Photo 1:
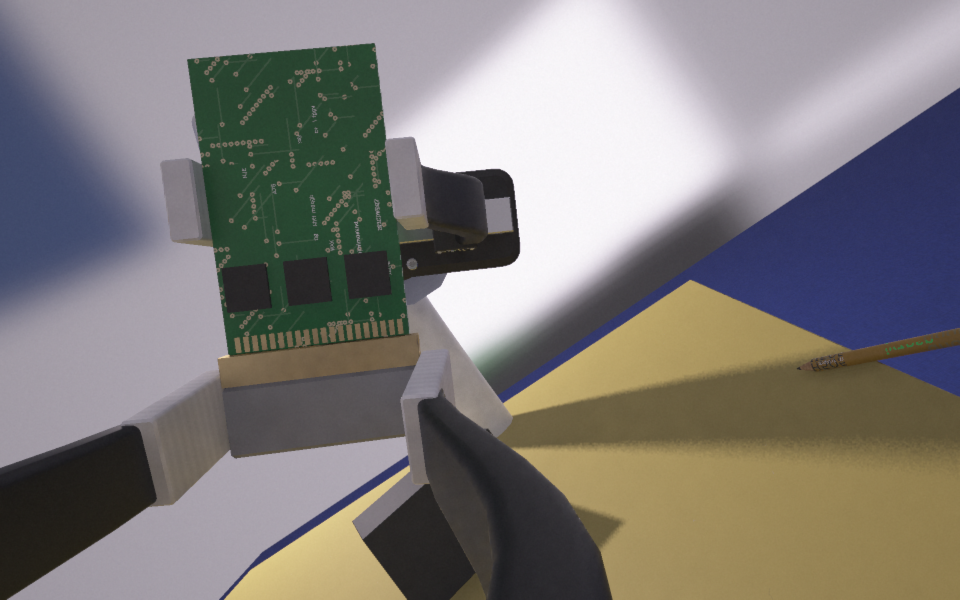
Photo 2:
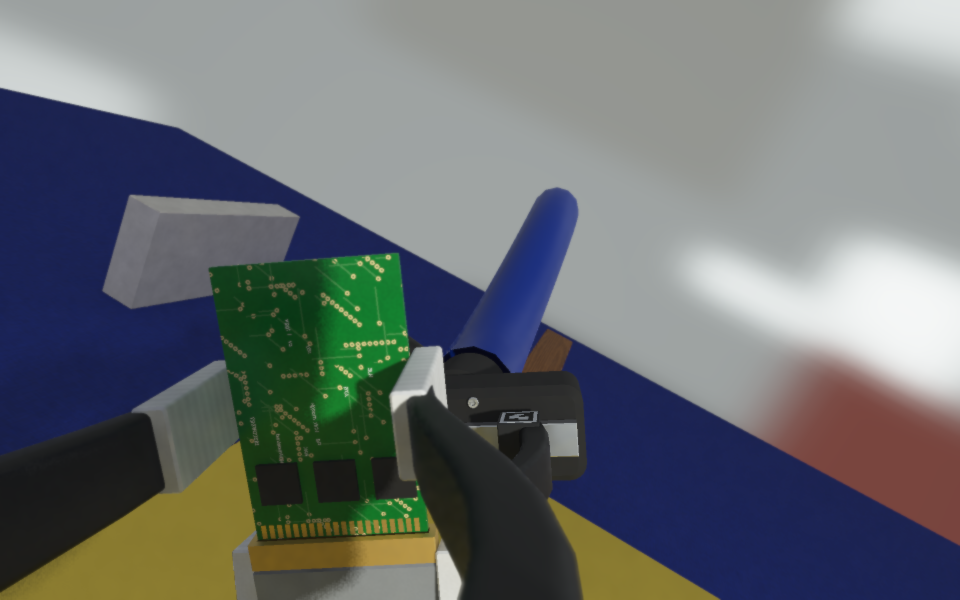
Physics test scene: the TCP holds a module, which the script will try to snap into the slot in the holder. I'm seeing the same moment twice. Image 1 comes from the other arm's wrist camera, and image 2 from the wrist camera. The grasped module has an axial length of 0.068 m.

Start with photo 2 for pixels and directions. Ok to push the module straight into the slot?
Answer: Yes. It's lined up and straight, so guide it straight in.
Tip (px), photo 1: [320, 344]
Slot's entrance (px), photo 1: [320, 345]
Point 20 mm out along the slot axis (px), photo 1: [310, 261]
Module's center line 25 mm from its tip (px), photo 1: [307, 239]
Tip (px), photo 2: [343, 534]
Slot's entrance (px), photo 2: [343, 534]
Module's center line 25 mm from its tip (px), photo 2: [329, 440]
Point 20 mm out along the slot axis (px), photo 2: [332, 460]
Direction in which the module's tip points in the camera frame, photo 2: [0.08, 0.98, 0.20]
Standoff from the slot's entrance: 0.1 mm
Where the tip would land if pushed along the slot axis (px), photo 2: [343, 534]
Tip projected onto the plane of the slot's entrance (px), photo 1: [320, 345]
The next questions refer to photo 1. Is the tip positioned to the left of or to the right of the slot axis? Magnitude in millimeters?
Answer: 0.0 mm
